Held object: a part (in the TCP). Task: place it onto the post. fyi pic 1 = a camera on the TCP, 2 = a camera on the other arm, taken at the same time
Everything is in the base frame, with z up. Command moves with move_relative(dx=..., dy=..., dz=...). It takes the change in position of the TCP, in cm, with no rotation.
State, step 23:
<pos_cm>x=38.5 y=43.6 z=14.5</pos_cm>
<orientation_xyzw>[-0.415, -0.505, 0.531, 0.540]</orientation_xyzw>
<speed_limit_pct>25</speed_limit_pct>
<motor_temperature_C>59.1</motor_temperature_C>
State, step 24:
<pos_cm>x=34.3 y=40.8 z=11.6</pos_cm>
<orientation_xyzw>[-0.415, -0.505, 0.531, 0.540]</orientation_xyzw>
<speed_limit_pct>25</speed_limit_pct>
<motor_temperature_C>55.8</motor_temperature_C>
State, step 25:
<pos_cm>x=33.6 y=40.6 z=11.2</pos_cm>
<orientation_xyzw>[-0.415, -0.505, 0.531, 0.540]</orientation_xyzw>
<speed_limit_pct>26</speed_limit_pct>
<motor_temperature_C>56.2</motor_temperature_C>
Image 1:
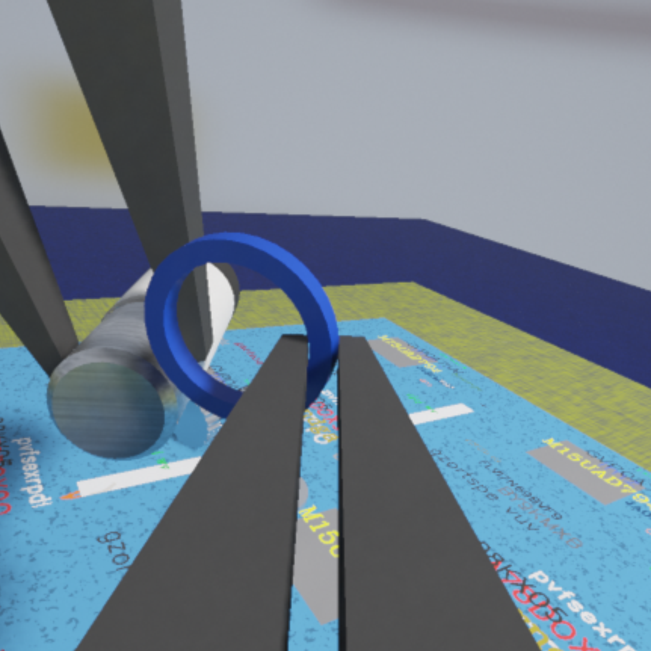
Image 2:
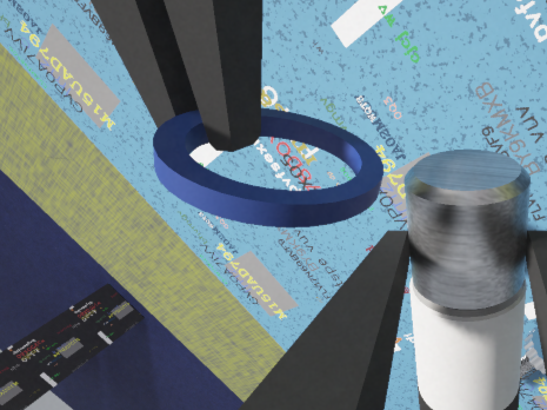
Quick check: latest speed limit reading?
26%
